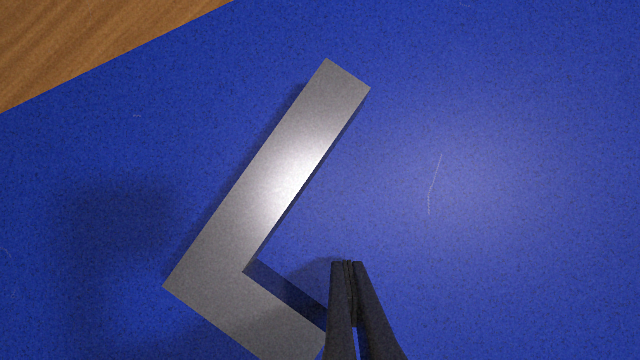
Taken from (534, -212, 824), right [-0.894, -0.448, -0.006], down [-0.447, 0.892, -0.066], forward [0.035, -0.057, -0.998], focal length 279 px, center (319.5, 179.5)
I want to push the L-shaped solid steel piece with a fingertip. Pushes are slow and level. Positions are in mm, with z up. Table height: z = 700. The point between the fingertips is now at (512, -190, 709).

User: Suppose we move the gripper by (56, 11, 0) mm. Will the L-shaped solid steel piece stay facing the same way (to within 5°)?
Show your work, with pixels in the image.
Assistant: The push goes from (346, 272) to (210, 234).
In the image, it goes mostly left.
The center of mass is at (274, 220).
The push's line passes below the center of mass.
Pushing left, below the center of mass, turns it clockwise.
Answer: No

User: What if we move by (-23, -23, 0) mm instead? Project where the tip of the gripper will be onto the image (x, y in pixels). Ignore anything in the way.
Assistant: (422, 247)

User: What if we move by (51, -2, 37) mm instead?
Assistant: (197, 217)

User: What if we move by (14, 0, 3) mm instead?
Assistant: (315, 258)
